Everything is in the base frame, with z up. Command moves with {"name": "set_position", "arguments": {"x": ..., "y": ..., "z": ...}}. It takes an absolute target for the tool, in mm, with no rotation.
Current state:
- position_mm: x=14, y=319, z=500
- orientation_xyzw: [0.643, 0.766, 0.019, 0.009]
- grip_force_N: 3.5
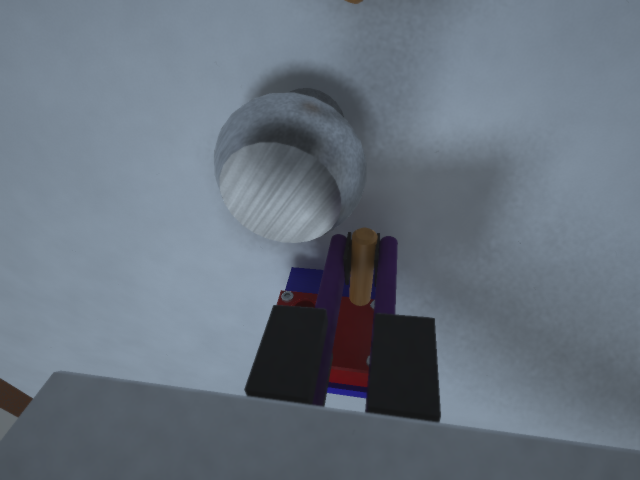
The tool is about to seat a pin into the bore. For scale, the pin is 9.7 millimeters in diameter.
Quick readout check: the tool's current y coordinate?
319

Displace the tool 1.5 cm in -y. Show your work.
Now at x=14, y=319, z=500
Move by x=0, y=-15, z=0
x: 14 + 0 = 14
y: 319 - 15 = 304
z: 500 + 0 = 500
Answer: {"name": "set_position", "arguments": {"x": 14, "y": 304, "z": 500}}
